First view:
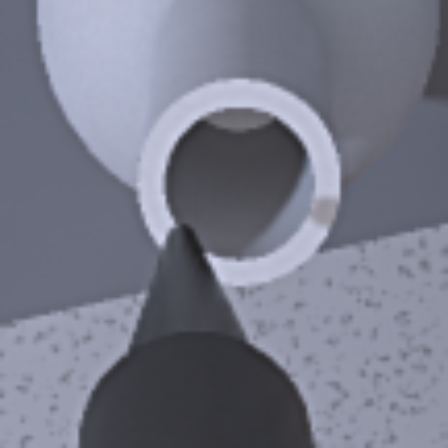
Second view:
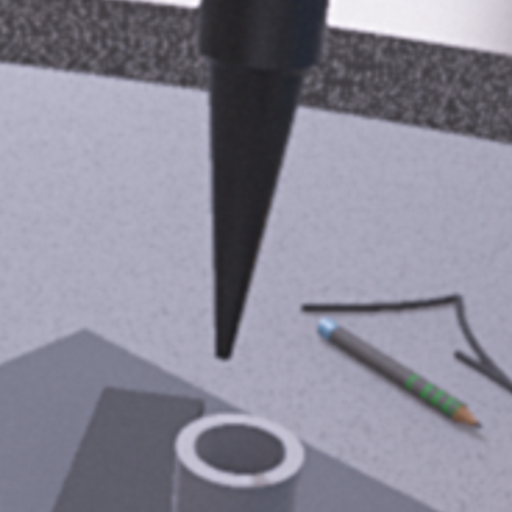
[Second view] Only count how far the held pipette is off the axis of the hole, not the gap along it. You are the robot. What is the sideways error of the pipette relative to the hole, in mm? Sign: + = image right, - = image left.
-3.5 mm
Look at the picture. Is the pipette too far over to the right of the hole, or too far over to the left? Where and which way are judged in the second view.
left
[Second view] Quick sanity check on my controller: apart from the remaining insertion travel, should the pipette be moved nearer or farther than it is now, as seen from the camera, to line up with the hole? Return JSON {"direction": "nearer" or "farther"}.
{"direction": "nearer"}
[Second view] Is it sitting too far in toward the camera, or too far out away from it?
Too far out away from it
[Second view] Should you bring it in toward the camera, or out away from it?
In toward the camera
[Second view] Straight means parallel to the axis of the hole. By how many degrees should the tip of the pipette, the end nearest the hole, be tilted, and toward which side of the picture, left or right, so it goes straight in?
2° to the right
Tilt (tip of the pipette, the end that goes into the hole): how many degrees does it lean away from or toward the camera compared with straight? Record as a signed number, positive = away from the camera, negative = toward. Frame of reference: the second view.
2°
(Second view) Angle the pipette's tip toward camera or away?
toward
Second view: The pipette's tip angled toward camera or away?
away
